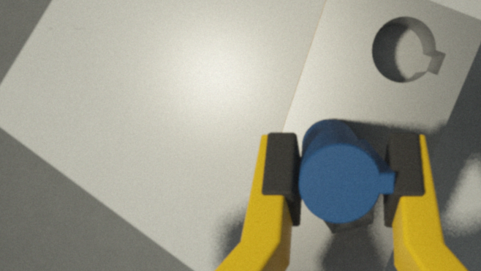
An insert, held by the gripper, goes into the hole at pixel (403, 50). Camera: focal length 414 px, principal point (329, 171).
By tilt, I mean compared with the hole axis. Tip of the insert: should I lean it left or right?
Right.
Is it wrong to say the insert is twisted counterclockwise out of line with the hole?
No
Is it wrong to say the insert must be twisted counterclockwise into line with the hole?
Yes
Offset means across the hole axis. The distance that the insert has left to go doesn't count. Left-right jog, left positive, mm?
-26.3 mm
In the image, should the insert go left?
No
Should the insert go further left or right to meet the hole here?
right
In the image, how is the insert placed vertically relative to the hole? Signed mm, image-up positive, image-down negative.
-33.8 mm
